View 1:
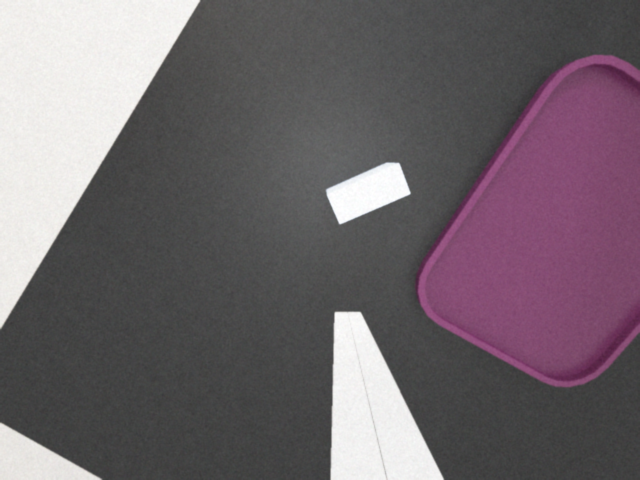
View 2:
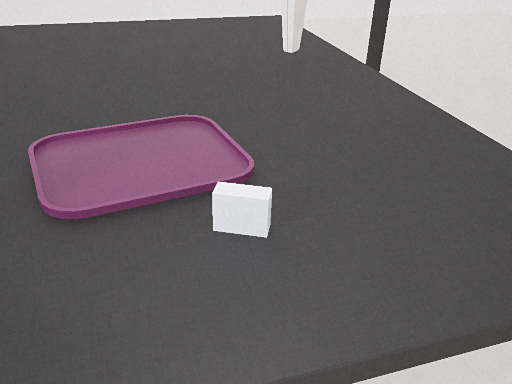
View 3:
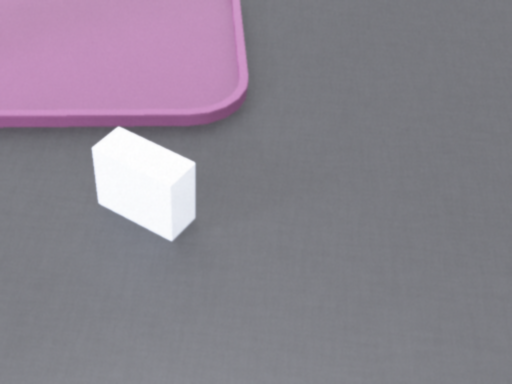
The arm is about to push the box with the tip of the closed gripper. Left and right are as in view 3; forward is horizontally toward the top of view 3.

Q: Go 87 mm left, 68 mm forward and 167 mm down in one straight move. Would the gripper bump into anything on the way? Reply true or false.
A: false
